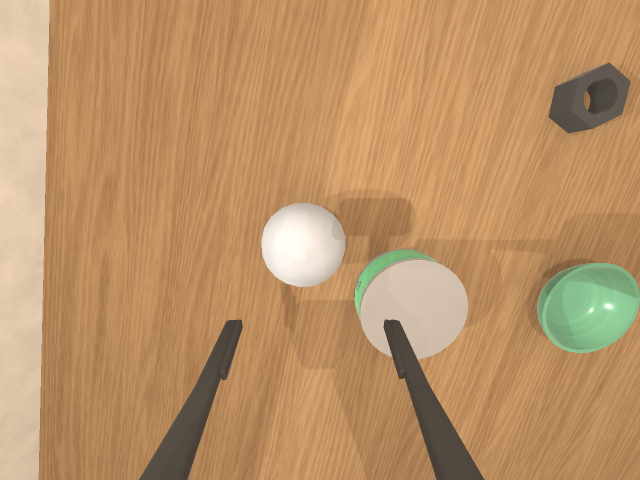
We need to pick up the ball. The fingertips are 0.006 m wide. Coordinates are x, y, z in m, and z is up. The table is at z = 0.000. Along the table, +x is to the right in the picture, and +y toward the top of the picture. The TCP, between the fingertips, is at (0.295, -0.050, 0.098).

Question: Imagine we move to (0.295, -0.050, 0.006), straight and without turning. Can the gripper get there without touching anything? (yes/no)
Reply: no
